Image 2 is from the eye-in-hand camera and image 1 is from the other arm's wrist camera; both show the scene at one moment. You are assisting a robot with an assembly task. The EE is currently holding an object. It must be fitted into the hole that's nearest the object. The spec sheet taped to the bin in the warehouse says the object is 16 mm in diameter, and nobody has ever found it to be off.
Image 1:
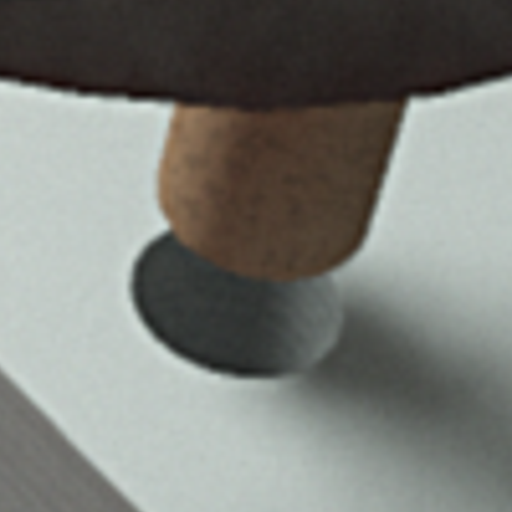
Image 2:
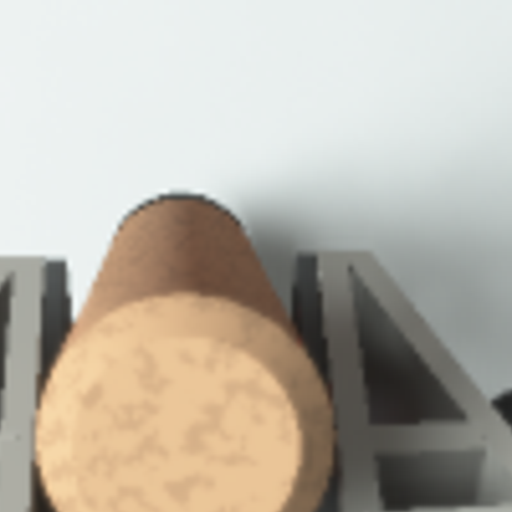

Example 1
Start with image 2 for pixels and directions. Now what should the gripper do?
It's lined up and straight, so push it straight in.
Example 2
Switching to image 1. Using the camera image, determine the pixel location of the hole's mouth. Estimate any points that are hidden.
x=236, y=297
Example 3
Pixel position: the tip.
x=258, y=218
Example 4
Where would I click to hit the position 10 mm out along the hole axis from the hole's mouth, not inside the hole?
x=261, y=206
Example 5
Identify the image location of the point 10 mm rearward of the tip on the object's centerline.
x=284, y=123
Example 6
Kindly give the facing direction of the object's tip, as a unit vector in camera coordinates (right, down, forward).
[-0.08, 0.72, 0.69]
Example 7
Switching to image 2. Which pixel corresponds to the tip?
x=181, y=273
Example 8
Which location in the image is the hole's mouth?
x=180, y=265
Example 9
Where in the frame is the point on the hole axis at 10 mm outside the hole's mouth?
x=180, y=274
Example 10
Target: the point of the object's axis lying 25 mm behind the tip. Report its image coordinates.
x=181, y=301
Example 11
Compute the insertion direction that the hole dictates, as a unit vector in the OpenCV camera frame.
[-0.08, 0.12, 0.99]
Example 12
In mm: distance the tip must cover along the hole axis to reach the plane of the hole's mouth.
8.8 mm
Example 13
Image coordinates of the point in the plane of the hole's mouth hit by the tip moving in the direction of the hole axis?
x=181, y=265
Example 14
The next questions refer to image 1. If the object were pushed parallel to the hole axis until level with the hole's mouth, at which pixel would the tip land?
x=236, y=297
